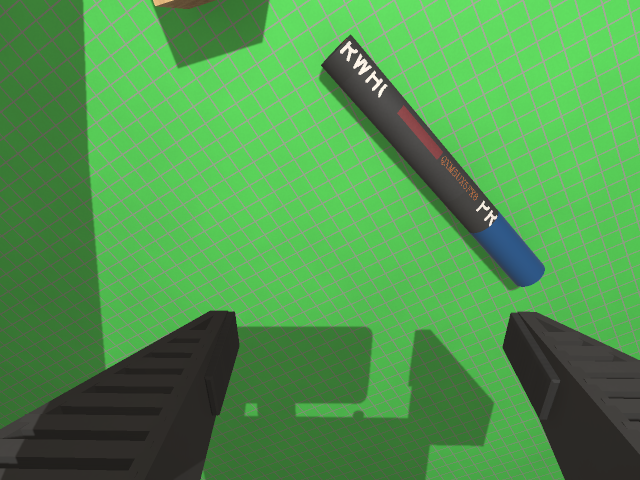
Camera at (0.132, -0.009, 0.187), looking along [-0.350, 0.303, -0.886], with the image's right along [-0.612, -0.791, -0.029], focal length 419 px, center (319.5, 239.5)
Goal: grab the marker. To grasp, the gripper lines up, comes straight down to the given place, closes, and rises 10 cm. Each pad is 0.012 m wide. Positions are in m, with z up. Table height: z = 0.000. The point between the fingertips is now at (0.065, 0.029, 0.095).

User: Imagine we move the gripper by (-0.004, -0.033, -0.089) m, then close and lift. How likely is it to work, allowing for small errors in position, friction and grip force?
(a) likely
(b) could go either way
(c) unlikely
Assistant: b

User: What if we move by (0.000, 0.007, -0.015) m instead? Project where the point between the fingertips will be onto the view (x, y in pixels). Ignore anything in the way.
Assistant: (348, 307)

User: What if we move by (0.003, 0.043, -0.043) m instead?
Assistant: (266, 303)

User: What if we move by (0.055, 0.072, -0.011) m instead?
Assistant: (72, 302)

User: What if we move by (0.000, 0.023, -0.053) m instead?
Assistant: (312, 270)
